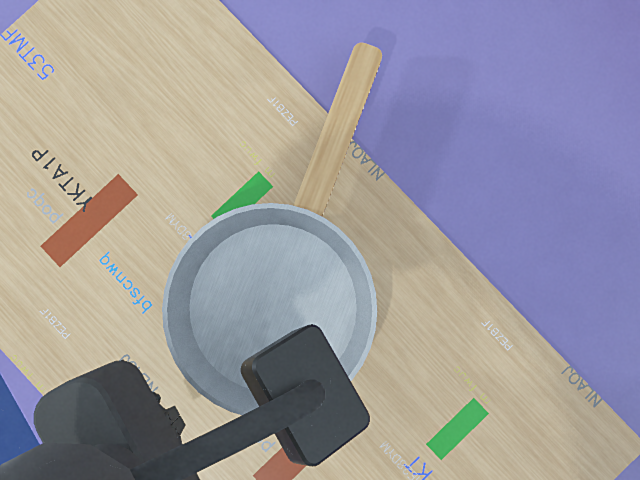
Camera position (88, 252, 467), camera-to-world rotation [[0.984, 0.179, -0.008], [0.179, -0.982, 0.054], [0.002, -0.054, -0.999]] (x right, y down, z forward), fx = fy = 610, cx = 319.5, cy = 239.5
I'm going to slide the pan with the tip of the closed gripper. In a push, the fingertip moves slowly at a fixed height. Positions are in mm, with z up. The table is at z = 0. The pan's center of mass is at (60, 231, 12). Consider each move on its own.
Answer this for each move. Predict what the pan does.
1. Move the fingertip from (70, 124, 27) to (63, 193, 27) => It slides along with almost no turn.
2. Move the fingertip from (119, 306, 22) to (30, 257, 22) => It slides, and turns counterclockwise by about 35° (seen from above).
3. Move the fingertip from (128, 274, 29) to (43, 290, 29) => It slides, and turns counterclockwise by about 35° (seen from above).
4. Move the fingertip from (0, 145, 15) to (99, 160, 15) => It slides, and turns counterclockwise by about 40° (seen from above).
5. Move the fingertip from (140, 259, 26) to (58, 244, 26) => It slides, and turns counterclockwise by about 15° (seen from above).
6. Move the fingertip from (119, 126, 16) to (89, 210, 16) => It slides, and turns counterclockwise by about 5° (seen from above).
